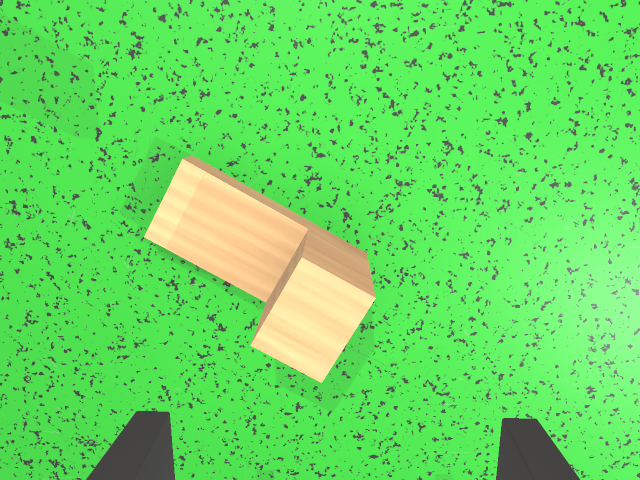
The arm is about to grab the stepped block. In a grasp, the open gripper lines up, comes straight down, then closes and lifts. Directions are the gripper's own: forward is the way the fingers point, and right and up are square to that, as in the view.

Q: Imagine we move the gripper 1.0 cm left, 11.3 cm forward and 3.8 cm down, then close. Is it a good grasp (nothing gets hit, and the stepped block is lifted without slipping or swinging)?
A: No

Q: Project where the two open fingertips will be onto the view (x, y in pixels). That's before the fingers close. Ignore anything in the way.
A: [233, 367] and [394, 369]

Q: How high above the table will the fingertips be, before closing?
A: 2.6 cm
